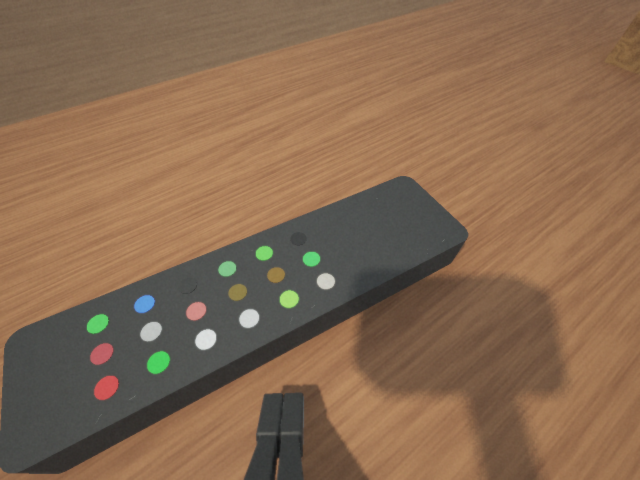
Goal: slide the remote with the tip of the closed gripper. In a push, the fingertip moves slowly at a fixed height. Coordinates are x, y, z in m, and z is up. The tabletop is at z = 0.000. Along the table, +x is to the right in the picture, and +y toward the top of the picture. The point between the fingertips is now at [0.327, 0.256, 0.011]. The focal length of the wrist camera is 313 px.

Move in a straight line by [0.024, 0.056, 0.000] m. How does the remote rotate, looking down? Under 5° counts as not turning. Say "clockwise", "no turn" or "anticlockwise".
anticlockwise

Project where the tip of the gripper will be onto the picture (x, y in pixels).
[347, 262]

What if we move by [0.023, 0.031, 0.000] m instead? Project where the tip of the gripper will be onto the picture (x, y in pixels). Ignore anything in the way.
[347, 316]
